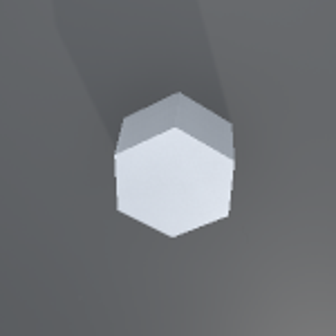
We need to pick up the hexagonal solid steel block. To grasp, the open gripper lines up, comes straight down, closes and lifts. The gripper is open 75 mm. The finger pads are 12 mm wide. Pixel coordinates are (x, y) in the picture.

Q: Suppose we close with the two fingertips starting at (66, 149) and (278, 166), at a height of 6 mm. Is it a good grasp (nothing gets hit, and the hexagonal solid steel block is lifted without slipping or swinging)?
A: Yes
